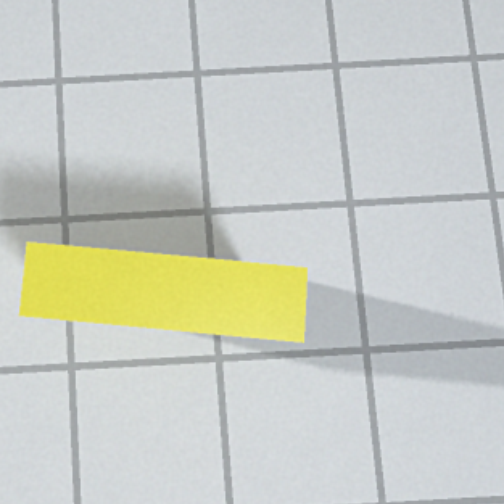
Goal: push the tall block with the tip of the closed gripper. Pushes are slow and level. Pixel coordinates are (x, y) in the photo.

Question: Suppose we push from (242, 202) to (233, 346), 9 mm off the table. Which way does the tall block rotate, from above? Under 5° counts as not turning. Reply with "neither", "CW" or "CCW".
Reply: CW

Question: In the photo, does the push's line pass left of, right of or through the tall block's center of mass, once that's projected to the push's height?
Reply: Right of it

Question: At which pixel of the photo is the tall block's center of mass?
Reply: (154, 285)

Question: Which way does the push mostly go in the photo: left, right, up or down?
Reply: down
